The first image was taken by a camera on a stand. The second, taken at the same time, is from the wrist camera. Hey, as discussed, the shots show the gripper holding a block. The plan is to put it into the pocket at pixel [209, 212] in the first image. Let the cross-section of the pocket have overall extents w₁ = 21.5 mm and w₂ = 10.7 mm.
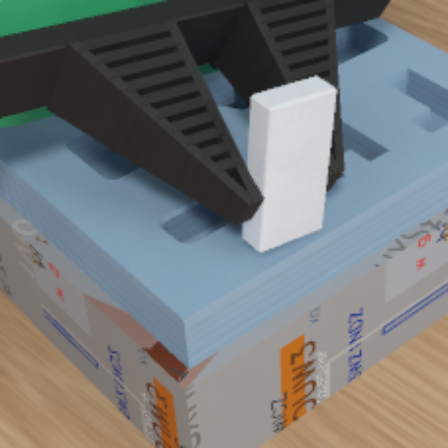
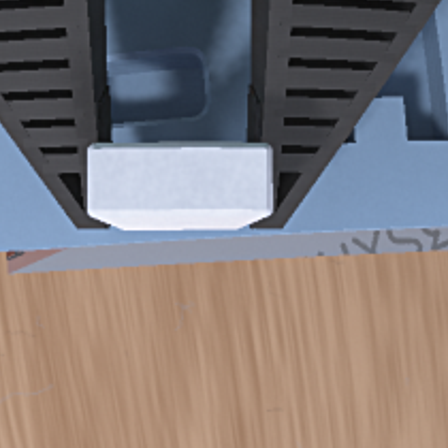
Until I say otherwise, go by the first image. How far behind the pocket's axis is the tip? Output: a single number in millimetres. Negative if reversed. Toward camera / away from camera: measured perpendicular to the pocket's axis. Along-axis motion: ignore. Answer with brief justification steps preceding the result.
The first image: tip at (282, 234), pocket at (209, 212)
The second image: tip at (179, 205), pocket at (136, 88)
Let g be the gap along the axis, d the offset away from the first image's camera, and s the offset to the right in the first image
s ≈ 16.5 mm
In the first image it looks -6.3 mm out along the axis: 0.78 g + 0.63 d - 0.03 s = -6.3
In the second image it looks -6.5 mm across the axis (right is positive): 0.95 d + 0.31 s = -6.5
Solving: g = 2.4 mm, d = -12.2 mm
=> -12.2

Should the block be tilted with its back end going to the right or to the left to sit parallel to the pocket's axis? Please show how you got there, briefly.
Tip at (282, 234)
30 mm back along its center line: (292, 119)
If it were straight, that would be at (278, 125)
The difference has a component of 14.6 px to the right
At about 4.71 px/mm, that's 14.6 / 4.71 = 3.1 mm
Its back end leans asin(3.1 / 30) = 6° that way, so its tip points to the left
=> Left

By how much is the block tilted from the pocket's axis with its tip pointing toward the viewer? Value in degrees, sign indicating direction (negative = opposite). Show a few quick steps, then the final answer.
If it were straight, the block would be seen about 50° from end-on
It's seen about 55° from end-on
Its back end leans 55 - 50 = 5° away from the viewer, so its tip points toward the viewer
=> 5

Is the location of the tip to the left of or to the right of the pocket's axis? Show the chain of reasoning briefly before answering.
Tip at (282, 234), pocket at (209, 212)
Gap along the axis ≈ 2.2 mm
Pushed straight in, it lands at (282, 241)
Its miss has a component of 71.0 px to the right
Scale that way ≈ 4.31 px/mm
Offset = 71.0 / 4.31 = 16.5 mm
=> Right
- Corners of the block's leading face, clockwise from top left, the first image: (244, 239), (303, 216), (319, 229), (260, 252)
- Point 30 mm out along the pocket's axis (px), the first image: (200, 106)
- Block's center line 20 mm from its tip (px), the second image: (179, 194)
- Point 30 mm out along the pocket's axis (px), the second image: (86, 30)
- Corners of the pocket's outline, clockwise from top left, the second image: (71, 64), (201, 50), (206, 114), (73, 127)
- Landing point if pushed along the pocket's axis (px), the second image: (181, 206)
